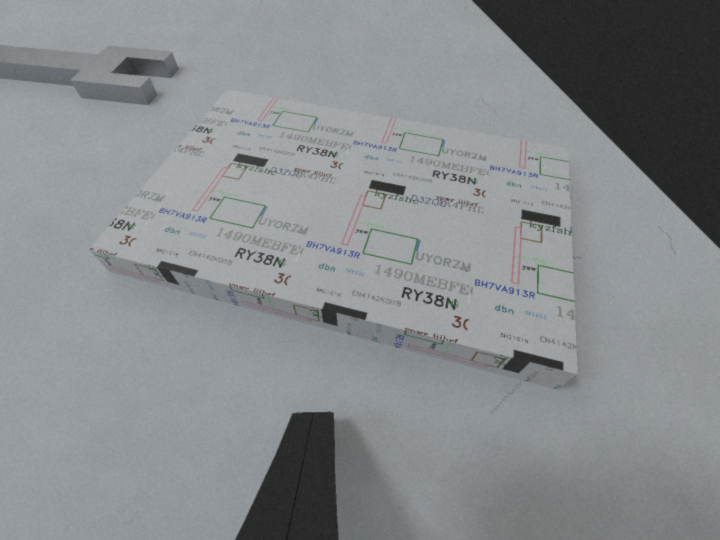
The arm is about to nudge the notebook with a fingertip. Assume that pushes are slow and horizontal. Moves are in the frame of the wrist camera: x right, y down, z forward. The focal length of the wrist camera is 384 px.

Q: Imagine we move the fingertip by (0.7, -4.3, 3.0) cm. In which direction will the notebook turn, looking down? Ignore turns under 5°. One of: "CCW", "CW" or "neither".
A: neither
